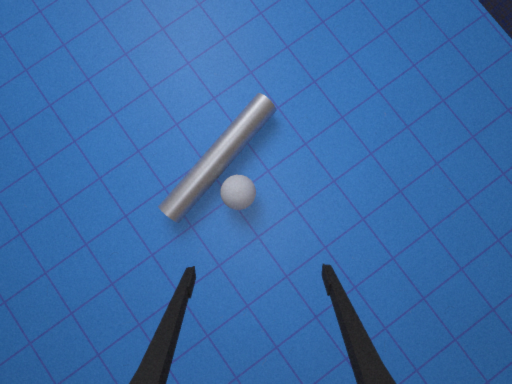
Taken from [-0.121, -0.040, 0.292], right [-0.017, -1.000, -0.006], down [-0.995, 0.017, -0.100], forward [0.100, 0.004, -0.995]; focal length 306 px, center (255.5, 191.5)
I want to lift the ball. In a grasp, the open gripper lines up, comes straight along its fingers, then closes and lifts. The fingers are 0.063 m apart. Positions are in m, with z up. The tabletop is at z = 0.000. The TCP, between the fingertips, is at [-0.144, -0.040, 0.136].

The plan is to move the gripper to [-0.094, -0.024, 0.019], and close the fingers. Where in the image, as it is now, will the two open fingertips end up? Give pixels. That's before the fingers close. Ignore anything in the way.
[204, 194] and [274, 193]

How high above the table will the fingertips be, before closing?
0.019 m

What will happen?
It's held firmly, and lifts cleanly.

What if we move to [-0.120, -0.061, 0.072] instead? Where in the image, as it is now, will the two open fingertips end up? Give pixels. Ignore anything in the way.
[242, 221] and [330, 220]

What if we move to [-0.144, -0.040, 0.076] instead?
[212, 258] and [303, 256]

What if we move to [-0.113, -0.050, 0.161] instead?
[207, 206] and [354, 204]
